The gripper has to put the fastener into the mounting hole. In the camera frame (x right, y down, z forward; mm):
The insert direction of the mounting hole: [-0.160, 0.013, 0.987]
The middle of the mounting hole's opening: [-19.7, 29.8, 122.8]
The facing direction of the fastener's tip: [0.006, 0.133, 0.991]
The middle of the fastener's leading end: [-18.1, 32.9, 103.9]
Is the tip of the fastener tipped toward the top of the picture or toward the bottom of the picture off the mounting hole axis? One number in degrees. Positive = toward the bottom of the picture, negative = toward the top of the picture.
7
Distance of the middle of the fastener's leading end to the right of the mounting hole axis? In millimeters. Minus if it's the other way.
-1.4
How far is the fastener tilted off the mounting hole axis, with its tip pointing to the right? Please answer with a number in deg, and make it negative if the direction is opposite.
9
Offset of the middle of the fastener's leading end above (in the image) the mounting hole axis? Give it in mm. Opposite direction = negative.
-3.4
